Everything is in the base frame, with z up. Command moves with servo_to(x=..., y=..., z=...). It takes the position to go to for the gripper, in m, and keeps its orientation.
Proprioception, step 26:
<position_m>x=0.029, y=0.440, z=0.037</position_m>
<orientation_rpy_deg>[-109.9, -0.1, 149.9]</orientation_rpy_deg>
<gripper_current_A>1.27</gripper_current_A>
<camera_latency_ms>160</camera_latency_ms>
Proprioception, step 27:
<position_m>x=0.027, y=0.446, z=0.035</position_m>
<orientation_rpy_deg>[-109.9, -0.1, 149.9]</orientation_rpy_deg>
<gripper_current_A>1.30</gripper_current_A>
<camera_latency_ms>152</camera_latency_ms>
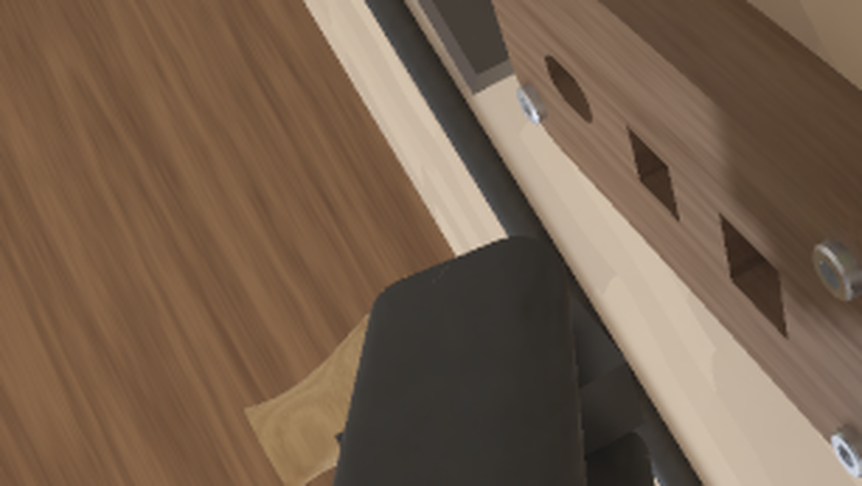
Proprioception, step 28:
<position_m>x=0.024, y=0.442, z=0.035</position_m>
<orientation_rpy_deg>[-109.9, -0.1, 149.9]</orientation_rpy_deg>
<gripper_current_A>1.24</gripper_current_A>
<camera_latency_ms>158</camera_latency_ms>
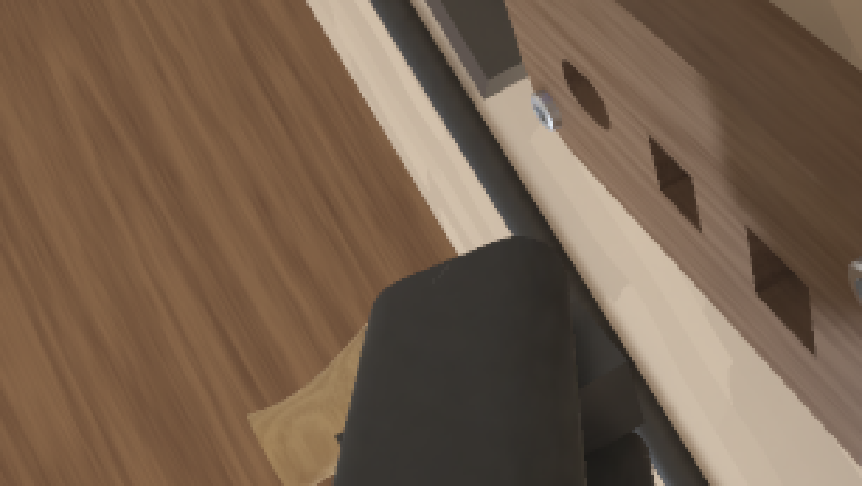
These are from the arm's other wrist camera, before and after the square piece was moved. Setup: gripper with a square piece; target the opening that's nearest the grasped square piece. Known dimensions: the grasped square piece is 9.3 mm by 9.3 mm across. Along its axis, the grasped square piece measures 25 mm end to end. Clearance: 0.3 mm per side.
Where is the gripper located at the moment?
x=0.024, y=0.442, z=0.035
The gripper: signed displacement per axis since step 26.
x=-0.005, y=0.002, z=-0.002
